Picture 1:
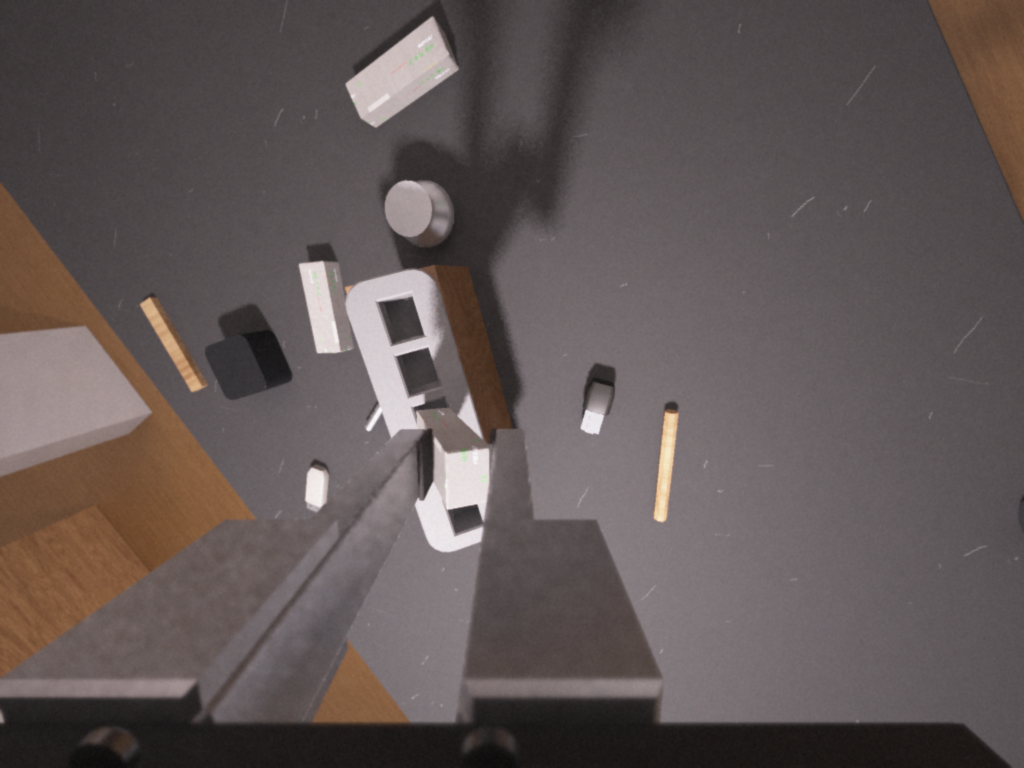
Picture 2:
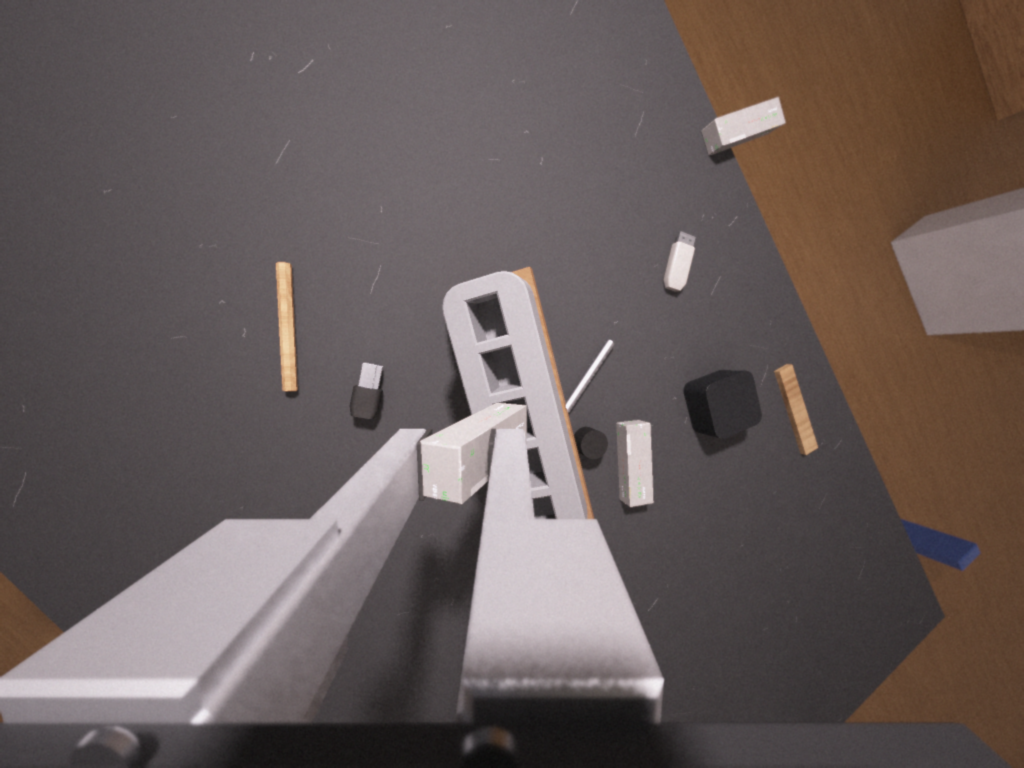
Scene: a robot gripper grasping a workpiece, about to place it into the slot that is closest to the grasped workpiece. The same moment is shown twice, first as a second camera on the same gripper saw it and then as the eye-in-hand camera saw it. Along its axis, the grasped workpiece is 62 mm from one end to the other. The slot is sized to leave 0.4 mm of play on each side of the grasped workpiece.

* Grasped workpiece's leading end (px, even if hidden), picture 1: [433, 428]
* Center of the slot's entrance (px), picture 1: [434, 421]
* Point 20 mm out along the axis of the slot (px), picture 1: [434, 433]
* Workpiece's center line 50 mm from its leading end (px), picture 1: [459, 465]
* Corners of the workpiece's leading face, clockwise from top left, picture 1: [417, 411], [447, 408], [448, 445], [419, 449]
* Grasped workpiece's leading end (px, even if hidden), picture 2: [511, 424]
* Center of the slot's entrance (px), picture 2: [513, 421]
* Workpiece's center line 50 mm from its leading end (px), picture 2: [459, 460]
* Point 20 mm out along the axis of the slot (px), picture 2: [505, 433]
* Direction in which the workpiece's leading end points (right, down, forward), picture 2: [0.38, -0.16, 0.91]
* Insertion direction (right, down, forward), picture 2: [0.18, -0.17, 0.97]
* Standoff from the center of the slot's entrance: 8.7 mm
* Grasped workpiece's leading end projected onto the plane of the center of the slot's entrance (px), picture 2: [515, 419]
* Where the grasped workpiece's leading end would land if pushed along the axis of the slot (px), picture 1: [433, 423]

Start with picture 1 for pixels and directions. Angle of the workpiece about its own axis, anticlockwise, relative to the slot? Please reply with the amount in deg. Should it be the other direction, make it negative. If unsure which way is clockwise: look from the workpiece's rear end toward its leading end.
-15

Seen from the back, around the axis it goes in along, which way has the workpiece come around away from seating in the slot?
Clockwise

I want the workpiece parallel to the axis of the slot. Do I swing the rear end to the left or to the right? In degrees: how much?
Left, 12°

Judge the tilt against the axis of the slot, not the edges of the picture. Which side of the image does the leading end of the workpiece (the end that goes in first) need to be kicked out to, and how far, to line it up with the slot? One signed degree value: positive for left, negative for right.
-12°

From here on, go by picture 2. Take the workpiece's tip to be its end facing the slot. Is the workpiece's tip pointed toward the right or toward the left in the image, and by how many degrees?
Toward the right, 12°

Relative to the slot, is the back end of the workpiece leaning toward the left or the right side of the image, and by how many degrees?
Toward the left side, 12 degrees
